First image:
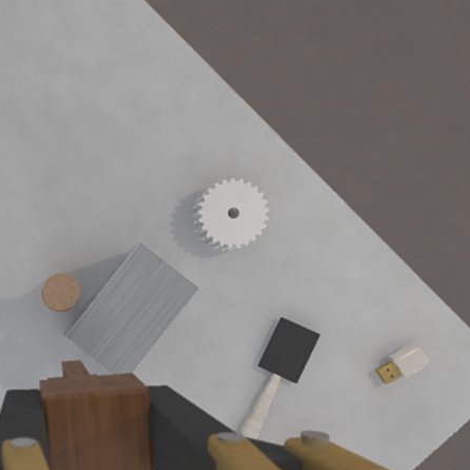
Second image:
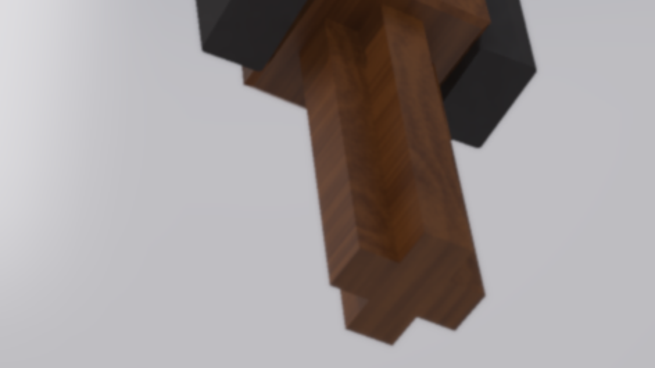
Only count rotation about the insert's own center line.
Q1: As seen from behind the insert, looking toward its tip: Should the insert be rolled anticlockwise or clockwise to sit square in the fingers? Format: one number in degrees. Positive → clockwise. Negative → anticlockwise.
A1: 3

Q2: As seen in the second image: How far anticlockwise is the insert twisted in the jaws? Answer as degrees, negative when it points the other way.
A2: -3

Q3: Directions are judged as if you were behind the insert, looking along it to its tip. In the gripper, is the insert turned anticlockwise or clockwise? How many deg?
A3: 3° anticlockwise

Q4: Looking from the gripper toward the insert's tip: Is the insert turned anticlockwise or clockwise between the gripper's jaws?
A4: anticlockwise
